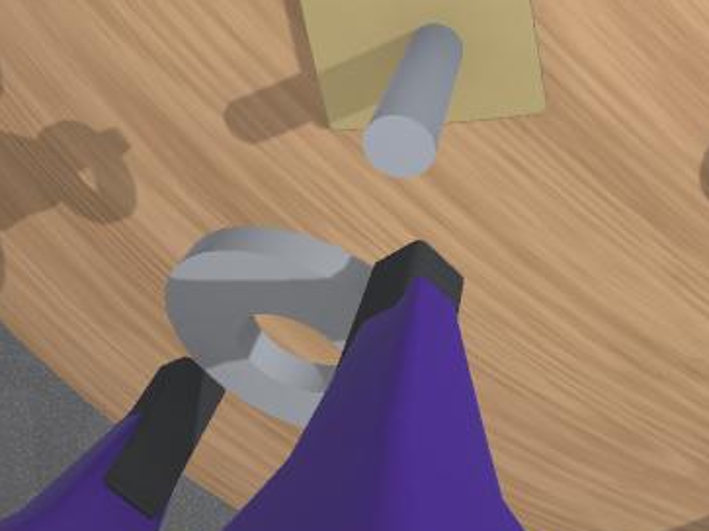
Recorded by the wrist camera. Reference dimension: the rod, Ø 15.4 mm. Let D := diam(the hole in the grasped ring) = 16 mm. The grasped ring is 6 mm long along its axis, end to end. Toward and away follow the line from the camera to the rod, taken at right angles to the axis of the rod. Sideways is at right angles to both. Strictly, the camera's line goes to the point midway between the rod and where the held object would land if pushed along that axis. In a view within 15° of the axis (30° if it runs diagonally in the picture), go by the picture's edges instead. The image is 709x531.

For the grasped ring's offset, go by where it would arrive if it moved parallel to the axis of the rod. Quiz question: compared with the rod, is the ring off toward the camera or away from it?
Toward it
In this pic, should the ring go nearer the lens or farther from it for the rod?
Farther
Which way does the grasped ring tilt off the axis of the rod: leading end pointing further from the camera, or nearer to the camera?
Nearer
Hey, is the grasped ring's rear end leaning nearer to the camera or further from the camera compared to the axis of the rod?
Further
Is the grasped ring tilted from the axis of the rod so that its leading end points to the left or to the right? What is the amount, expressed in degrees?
Right, 3°
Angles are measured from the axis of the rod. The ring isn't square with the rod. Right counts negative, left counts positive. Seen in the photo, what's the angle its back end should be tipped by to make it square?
-3°
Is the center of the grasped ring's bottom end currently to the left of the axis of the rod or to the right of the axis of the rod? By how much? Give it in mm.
Left, 2.9 mm
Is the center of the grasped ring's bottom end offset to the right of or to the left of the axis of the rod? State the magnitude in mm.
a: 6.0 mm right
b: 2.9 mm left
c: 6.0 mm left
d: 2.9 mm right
b
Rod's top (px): (398, 147)
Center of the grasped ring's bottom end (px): (307, 327)
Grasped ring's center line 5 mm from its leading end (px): (294, 352)
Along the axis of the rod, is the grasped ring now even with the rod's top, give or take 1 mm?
No
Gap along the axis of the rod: 59.1 mm
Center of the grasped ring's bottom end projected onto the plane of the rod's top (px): (387, 136)
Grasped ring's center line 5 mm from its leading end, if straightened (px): (297, 351)
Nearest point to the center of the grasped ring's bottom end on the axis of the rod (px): (324, 342)
